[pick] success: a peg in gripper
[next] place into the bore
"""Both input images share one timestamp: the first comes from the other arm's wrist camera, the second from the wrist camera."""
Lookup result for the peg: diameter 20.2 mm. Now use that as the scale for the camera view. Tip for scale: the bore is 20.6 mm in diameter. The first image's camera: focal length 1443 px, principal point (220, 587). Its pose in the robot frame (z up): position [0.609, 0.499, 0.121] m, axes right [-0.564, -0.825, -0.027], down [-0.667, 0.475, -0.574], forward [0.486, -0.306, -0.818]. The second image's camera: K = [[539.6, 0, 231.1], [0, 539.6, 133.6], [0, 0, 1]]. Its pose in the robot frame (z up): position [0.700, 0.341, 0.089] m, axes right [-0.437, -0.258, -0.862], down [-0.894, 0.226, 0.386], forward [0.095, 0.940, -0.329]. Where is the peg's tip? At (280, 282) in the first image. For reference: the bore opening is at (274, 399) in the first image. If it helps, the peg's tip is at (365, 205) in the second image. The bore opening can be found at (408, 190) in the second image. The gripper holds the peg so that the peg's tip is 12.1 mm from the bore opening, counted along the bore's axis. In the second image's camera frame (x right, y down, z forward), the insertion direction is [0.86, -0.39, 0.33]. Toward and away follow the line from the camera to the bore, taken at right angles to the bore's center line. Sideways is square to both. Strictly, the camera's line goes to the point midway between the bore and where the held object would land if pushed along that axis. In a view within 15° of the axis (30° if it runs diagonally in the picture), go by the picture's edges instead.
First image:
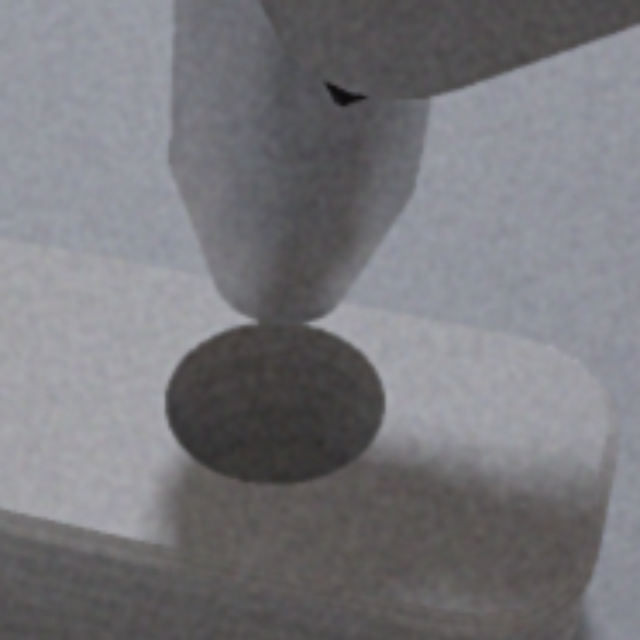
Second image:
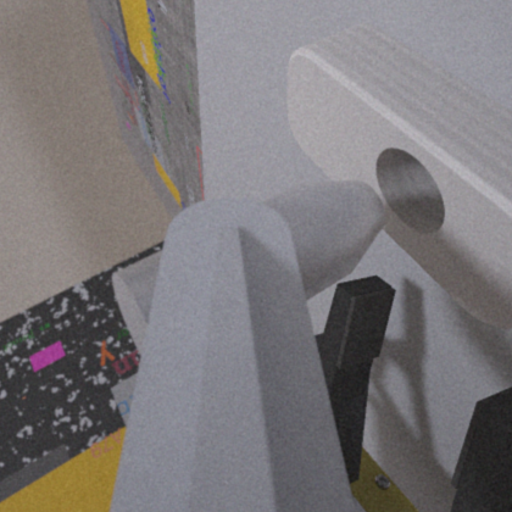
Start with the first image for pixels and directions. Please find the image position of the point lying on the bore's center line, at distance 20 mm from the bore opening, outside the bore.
(275, 234)

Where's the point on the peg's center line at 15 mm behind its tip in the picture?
(296, 132)

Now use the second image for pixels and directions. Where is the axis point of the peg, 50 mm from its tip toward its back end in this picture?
(149, 322)

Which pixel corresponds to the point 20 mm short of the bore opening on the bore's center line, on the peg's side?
(335, 231)

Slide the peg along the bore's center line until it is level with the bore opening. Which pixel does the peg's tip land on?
(408, 181)

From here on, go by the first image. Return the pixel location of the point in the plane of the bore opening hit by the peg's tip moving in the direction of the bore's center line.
(279, 377)

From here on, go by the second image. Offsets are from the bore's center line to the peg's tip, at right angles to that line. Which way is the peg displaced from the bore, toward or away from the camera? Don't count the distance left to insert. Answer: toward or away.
toward

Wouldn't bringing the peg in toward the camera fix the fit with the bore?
No

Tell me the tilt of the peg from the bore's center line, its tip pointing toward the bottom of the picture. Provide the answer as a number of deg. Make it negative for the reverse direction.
0

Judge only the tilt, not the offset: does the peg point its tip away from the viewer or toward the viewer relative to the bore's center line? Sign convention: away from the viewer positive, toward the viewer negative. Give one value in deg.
+7
